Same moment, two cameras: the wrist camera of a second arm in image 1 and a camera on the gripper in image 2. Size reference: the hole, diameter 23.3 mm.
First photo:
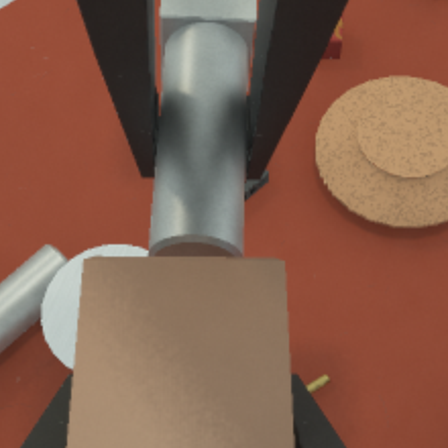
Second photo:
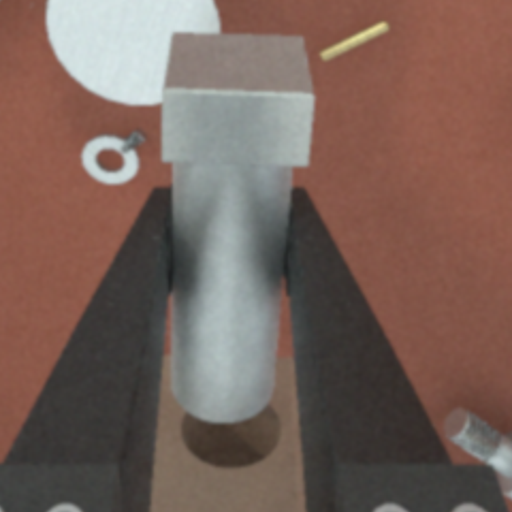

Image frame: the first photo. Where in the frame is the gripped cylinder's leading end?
(195, 263)
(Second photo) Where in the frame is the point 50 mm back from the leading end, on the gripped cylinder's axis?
(231, 201)
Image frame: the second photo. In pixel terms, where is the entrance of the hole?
(231, 427)
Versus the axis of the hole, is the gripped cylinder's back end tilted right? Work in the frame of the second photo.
Yes
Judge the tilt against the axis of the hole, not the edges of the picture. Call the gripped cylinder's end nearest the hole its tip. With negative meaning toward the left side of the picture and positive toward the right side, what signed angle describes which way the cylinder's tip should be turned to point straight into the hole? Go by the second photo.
+2°
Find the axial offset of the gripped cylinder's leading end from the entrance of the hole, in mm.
12.5 mm
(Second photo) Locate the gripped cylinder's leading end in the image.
(222, 386)
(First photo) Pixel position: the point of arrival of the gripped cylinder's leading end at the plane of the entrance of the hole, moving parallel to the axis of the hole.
(194, 309)
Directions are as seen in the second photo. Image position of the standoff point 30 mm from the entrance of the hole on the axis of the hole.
(231, 325)
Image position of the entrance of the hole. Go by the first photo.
(203, 309)
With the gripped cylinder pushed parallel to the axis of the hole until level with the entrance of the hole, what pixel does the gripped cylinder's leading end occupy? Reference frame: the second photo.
(222, 426)
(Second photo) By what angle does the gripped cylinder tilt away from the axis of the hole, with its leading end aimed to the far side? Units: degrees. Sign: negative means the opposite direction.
2
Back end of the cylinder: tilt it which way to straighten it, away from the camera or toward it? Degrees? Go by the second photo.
Away from the camera, 2°
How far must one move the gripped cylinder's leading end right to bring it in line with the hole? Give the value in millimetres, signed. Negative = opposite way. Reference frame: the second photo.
2.0
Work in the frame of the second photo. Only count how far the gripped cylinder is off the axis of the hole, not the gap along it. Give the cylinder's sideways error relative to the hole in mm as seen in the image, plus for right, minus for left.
-2.0 mm
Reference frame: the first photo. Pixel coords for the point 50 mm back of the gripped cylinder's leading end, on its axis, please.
(203, 98)
